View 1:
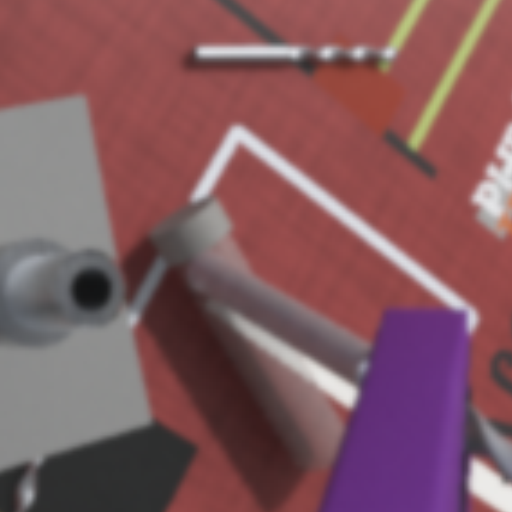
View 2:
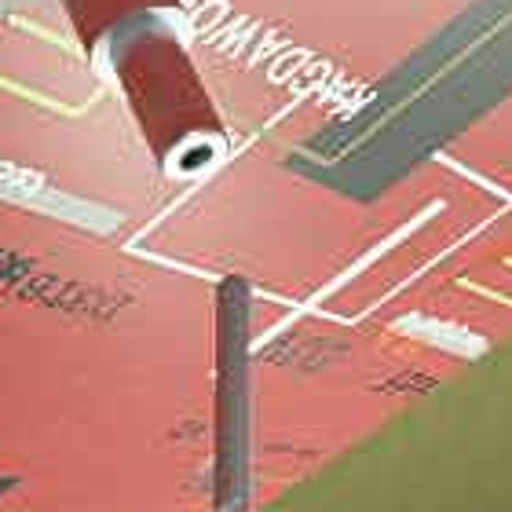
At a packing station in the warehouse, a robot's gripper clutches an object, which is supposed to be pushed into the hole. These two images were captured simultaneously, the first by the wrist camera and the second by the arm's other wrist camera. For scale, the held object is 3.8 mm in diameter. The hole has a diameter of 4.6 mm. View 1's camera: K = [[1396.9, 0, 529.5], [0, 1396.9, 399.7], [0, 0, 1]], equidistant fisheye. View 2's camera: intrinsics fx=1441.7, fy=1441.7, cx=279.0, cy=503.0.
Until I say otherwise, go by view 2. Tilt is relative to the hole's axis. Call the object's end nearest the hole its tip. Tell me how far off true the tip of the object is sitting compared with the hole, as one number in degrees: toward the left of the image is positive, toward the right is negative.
-23°
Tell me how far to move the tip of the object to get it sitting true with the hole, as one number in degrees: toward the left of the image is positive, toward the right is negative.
23°
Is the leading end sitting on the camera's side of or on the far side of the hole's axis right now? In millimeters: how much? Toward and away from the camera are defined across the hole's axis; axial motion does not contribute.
6.4 mm to the far side
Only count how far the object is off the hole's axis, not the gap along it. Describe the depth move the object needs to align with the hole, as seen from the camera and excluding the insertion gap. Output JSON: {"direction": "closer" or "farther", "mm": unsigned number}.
{"direction": "closer", "mm": 6.4}
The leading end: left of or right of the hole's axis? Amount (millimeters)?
2.1 mm left
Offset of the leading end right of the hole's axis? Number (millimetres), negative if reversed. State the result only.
-2.1
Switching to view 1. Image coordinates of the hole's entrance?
(91, 289)
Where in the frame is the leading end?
(201, 268)
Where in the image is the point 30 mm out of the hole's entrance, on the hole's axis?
(230, 280)
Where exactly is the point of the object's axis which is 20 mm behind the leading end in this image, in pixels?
(329, 346)
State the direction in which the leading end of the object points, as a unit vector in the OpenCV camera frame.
[-0.71, -0.40, 0.58]
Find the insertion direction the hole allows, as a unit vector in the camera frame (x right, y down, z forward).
[-0.65, -0.04, 0.76]
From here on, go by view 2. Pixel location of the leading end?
(234, 281)
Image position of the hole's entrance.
(196, 157)
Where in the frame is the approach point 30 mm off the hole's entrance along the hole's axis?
(308, 390)
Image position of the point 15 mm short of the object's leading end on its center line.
(232, 407)
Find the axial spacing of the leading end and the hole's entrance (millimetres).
11.9
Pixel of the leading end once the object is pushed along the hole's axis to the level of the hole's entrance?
(192, 194)
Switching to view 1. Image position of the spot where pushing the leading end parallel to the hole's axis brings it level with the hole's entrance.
(149, 272)
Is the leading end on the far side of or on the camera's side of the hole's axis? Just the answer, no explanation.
far side
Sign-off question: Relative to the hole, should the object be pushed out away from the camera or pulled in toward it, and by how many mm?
In toward the camera, 6.6 mm
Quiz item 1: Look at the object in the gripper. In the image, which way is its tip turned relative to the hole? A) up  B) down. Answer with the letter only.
A
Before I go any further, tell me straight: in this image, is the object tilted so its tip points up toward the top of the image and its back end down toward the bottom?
Yes
